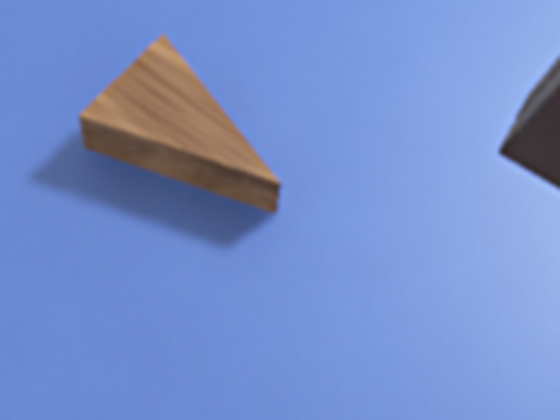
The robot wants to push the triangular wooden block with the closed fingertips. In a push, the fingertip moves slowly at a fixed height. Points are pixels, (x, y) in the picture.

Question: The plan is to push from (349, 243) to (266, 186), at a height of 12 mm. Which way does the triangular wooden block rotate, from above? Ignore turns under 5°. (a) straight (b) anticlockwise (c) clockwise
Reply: a
